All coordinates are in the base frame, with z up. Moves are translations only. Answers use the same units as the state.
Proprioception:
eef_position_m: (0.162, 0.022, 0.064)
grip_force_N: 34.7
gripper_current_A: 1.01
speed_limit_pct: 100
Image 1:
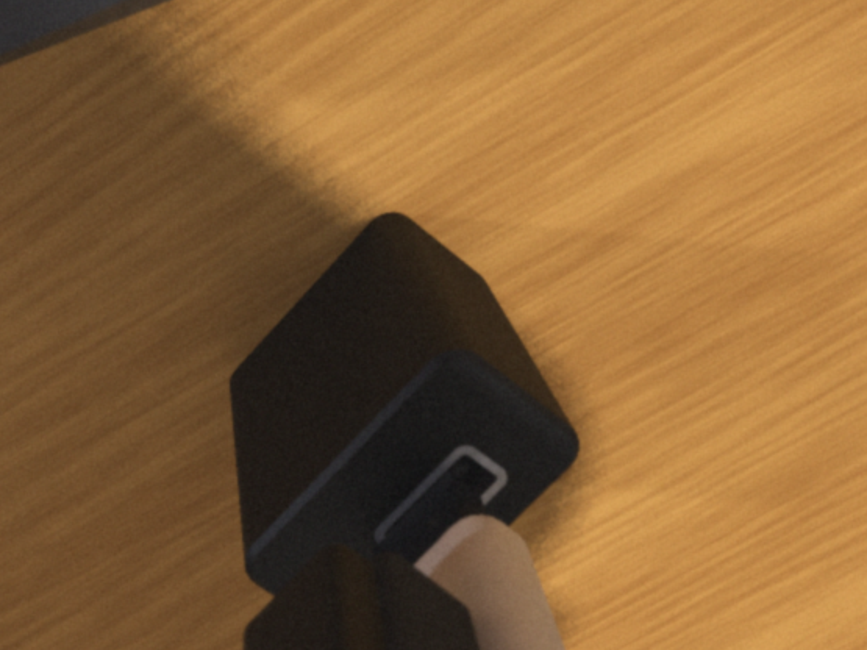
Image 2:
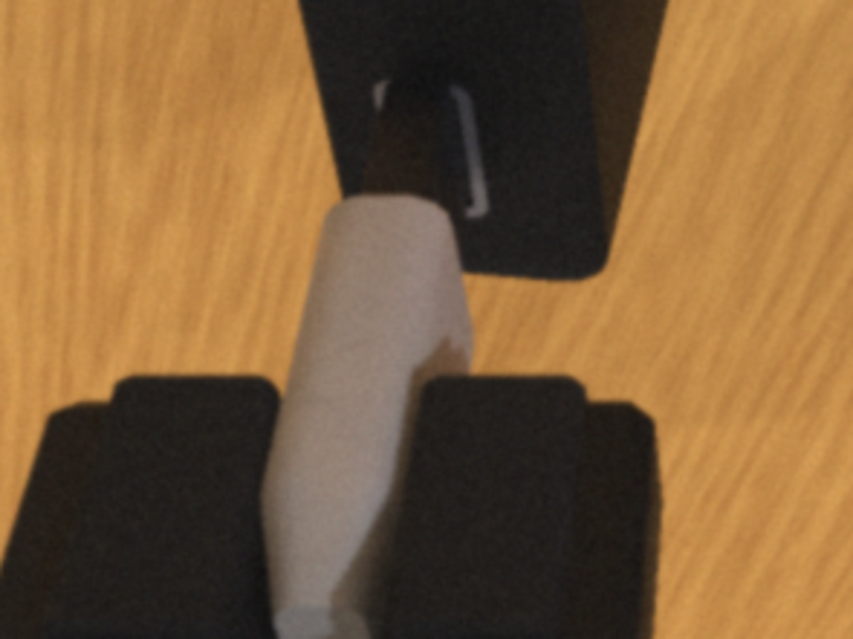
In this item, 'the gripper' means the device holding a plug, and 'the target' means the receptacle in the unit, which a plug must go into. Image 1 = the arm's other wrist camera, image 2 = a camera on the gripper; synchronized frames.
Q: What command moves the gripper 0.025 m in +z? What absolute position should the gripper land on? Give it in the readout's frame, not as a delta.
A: (0.162, 0.022, 0.089)
